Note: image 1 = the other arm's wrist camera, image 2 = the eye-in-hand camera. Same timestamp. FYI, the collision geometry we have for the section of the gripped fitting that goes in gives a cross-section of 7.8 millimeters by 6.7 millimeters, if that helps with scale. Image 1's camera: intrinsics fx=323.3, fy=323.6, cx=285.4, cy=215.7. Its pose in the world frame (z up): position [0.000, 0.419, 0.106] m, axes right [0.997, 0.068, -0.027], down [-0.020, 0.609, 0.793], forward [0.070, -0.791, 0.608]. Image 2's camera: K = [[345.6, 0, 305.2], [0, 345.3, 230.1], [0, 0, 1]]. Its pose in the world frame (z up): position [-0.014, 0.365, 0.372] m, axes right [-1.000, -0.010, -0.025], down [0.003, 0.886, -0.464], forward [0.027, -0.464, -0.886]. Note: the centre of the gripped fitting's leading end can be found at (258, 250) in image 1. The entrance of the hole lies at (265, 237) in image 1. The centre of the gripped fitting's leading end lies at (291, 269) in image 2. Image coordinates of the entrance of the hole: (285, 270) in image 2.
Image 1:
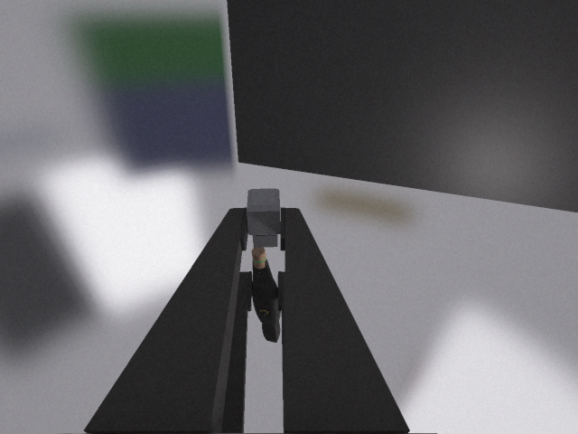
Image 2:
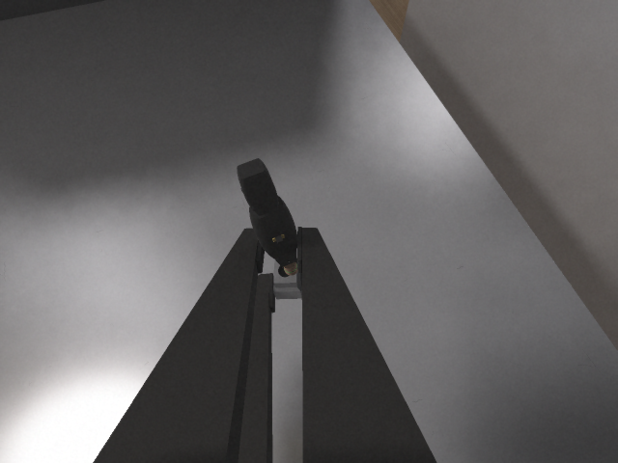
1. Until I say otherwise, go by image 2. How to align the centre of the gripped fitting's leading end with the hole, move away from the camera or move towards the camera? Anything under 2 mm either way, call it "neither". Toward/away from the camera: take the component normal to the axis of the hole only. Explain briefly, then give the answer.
Image 2: leading end at (291, 269), hole at (285, 270)
Image 1: leading end at (258, 250), hole at (265, 237)
Let g be the gap along the axis, d the offset away from image 2's camera, and s the offset to the right in image 2
s ≈ 3.2 mm
In image 2 it looks -0.4 mm out along the axis: 0.38 g + 0.92 d - 0.02 s = -0.4
In image 1 it looks 6.1 mm out along the axis: 0.75 g - 0.63 d - 0.2 s = 6.1
Solving: g = 6.4 mm, d = -3.0 mm
So: Away

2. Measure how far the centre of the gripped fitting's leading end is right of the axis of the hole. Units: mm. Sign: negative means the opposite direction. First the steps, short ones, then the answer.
Leading end at (291, 269), hole at (285, 270)
Gap along the axis ≈ 6.5 mm
Pushed straight in, it lands at (292, 274)
Its miss has a component of 6.4 px right
Scale that way ≈ 1.99 px/mm
Offset = 6.4 / 1.99 = 3.2 mm
So: 3.2

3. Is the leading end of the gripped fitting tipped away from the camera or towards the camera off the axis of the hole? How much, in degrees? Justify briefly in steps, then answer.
Leading end at (291, 269)
50 mm back along its center line: (270, 217)
If it were straight, that would be at (278, 217)
The difference has a component of 2.8 px away from the camera
At about 2.39 px/mm, that's 2.8 / 2.39 = 1.2 mm
Its tail end leans asin(1.2 / 50) = 1° that way, so its leading end points towards the camera
So: Towards, 1 degree

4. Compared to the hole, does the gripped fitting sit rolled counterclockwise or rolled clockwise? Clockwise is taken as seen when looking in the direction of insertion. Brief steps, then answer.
Across its leading end, its midline runs from (285, 271) to (298, 266)
Matched to the hole, that would run from (284, 269) to (298, 268)
So it's rolled about 20° counterclockwise
So: Counterclockwise

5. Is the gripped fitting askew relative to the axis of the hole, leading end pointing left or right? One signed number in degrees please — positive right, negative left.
3

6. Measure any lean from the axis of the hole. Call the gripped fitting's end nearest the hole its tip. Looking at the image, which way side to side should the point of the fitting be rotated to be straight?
Left

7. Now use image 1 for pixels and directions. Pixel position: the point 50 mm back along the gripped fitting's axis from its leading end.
(268, 312)

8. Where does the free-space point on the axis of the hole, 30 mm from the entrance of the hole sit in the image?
(268, 279)

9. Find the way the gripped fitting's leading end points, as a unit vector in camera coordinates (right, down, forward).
[-0.07, -0.78, -0.62]

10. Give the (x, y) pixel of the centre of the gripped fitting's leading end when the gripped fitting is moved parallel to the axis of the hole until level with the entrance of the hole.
(257, 240)
